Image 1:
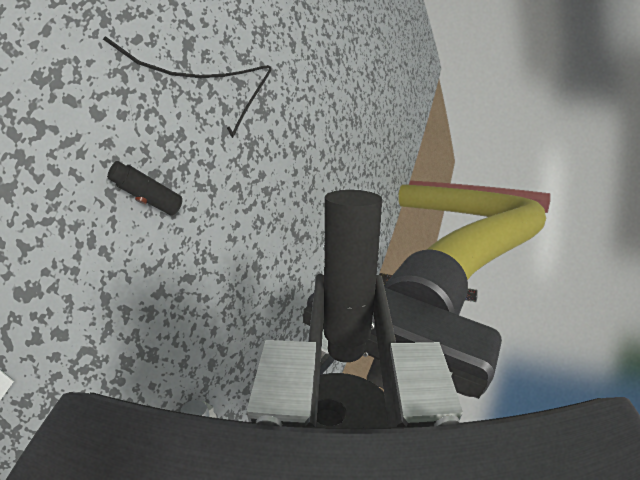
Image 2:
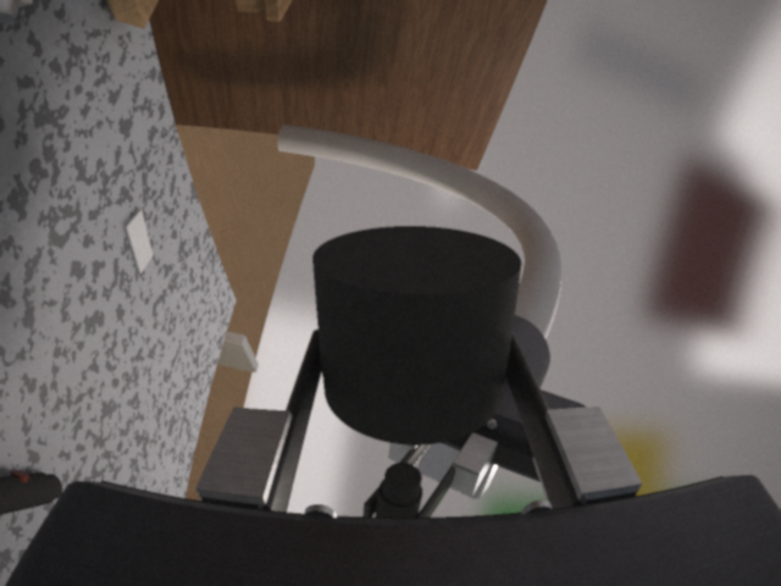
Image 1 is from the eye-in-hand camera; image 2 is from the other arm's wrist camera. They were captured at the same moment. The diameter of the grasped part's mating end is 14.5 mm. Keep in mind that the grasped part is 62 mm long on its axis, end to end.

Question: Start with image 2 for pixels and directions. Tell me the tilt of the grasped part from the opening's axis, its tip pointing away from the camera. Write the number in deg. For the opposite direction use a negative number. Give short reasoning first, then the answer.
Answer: Tip at (403, 474)
20 mm back along its center line: (398, 505)
If it were straight, that would be at (402, 505)
The difference has a component of 0.4 px nearer to the camera
At about 1.85 px/mm, that's 0.4 / 1.85 = 0.2 mm
Its tail end leans asin(0.2 / 20) = 1° that way, so its tip points further from the camera
Final answer: +1
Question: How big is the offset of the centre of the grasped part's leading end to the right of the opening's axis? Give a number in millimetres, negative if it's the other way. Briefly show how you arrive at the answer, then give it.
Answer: Tip at (403, 474), opening at (396, 380)
Gap along the axis ≈ 45.3 mm
Pushed straight in, it lands at (406, 381)
Its miss has a component of 9.5 px to the right
Scale that way ≈ 3.13 px/mm
Offset = 9.5 / 3.13 = 3.0 mm
Final answer: +3.0
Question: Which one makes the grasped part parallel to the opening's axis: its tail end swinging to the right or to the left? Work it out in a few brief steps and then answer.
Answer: Tip at (403, 474)
20 mm back along its center line: (398, 505)
If it were straight, that would be at (402, 505)
The difference has a component of 4.3 px to the left
At about 2.42 px/mm, that's 4.3 / 2.42 = 1.8 mm
Its tail end leans asin(1.8 / 20) = 5° that way, so its tip points to the right
Final answer: Right
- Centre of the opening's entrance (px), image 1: (328, 411)
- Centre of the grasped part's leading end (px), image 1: (346, 350)
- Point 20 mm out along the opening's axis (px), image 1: (333, 387)
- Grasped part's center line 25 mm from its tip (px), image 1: (349, 298)
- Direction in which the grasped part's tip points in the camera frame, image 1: [0.00, 0.91, 0.41]
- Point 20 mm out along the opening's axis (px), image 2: (396, 427)
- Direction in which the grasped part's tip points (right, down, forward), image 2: [0.09, -0.91, -0.41]
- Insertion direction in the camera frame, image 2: [0.00, -0.91, -0.41]
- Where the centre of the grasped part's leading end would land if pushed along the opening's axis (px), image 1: (334, 414)
